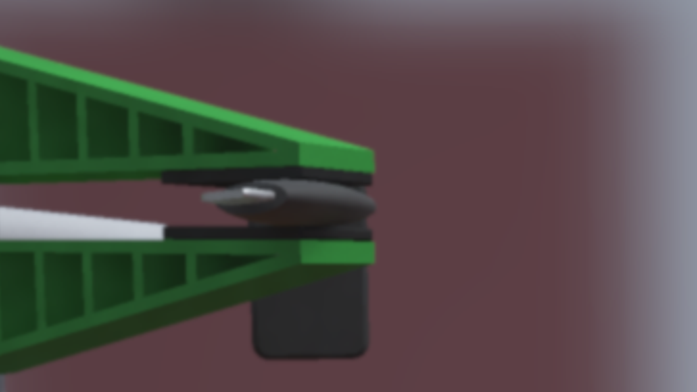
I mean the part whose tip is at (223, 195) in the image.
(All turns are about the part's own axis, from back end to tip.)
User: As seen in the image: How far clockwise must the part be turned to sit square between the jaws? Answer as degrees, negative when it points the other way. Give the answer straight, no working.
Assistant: 6
